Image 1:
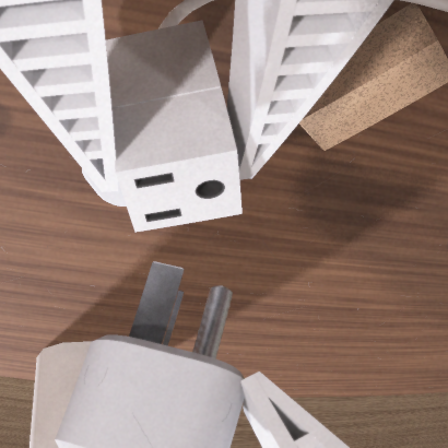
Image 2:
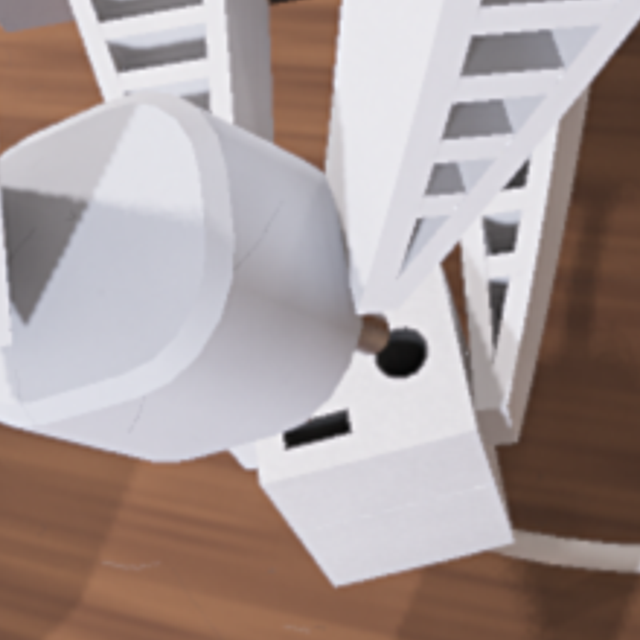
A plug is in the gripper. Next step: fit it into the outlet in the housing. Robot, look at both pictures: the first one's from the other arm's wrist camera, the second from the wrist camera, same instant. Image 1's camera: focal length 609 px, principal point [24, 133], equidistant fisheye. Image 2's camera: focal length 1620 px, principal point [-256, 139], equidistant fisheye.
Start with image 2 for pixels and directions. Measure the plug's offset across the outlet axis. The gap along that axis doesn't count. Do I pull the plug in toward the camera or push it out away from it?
Push it out away from the camera, 5 mm.
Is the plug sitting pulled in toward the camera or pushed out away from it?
Pulled in toward the camera, 5 mm.
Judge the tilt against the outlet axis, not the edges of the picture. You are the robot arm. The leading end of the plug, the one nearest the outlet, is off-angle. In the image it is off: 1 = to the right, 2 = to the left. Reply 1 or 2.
1
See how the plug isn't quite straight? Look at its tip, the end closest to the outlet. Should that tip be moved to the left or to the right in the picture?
Left
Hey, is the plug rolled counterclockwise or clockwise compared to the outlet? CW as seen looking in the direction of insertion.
clockwise
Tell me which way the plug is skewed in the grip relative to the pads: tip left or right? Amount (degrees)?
40.8° right
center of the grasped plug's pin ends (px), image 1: [193, 282]
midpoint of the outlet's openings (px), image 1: [182, 194]
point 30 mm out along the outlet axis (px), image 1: [199, 324]
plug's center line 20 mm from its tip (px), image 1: [165, 377]
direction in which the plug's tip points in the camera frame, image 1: [0.36, -0.80, 0.47]
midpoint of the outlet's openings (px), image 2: [351, 366]
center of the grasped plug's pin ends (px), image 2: [322, 348]
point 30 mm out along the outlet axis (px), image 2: [289, 246]
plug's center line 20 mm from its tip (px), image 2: [208, 306]
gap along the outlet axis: 18 mm
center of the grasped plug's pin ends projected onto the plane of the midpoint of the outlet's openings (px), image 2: [356, 413]
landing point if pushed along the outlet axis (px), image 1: [184, 210]
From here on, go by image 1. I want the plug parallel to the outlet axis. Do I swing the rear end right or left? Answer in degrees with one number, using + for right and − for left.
+20.9
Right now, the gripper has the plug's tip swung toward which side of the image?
Right
